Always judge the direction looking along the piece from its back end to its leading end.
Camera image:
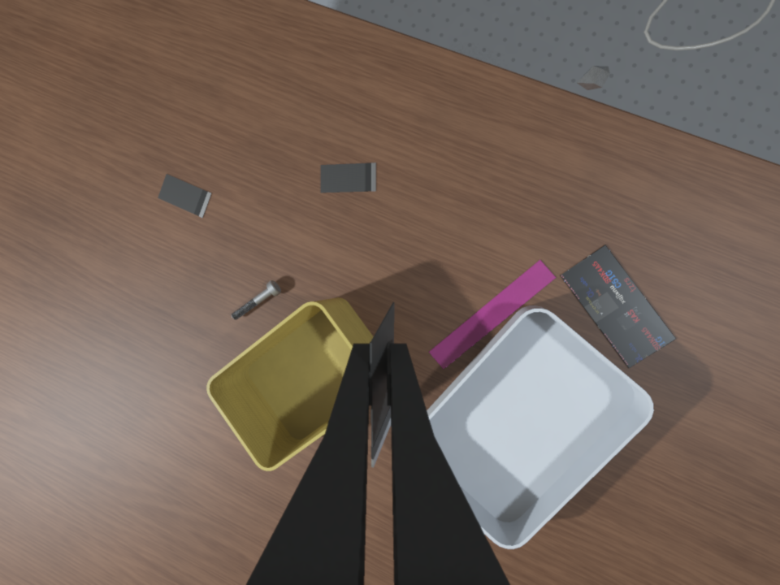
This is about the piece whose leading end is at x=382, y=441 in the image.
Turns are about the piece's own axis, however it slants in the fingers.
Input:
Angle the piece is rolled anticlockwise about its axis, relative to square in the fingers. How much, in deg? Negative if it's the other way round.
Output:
-17
